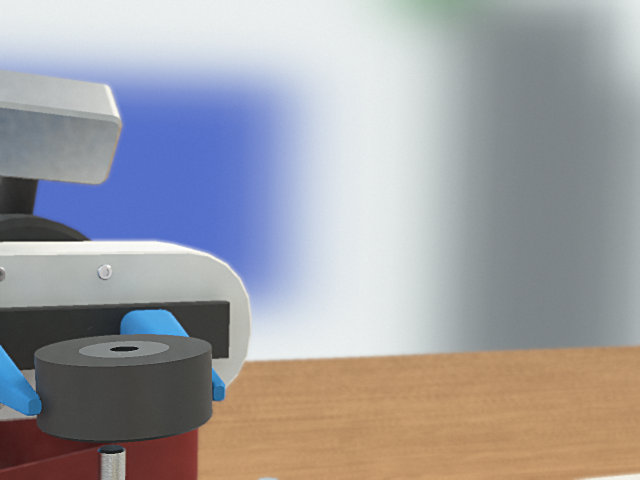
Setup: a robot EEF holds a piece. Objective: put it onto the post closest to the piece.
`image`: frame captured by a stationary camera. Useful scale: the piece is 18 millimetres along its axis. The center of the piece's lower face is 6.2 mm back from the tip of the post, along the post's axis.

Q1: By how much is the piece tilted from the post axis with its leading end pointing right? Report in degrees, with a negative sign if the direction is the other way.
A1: 2
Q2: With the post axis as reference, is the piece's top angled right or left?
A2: left
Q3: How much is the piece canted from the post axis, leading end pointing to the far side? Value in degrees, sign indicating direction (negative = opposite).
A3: 0
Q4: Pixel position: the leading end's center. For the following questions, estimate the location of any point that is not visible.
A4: [126, 420]
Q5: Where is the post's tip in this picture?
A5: [111, 447]
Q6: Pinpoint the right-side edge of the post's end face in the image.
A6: [123, 447]
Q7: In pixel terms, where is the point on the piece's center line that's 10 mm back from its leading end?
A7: [125, 379]
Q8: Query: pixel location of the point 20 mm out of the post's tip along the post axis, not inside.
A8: [112, 366]
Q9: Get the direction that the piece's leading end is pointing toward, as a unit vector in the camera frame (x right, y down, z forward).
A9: [0.01, 1.00, 0.08]
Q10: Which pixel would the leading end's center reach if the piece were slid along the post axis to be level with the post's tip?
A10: [125, 444]
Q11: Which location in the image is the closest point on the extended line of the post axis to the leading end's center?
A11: [111, 422]
